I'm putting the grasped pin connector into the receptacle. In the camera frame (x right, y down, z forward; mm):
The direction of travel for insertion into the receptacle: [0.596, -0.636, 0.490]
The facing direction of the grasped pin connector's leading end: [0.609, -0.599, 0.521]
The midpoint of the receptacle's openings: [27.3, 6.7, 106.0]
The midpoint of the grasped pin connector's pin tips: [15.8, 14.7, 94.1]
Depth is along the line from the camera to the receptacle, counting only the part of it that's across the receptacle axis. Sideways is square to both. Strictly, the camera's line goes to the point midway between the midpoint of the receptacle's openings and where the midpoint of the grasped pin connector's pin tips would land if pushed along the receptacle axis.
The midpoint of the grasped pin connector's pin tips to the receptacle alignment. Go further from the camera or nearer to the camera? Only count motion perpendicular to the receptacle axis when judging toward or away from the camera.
further
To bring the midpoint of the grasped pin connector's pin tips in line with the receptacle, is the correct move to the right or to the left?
right
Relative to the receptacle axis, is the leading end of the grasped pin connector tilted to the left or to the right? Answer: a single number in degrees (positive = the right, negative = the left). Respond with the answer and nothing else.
1
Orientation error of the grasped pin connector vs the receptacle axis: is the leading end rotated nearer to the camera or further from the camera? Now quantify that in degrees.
further, 3°
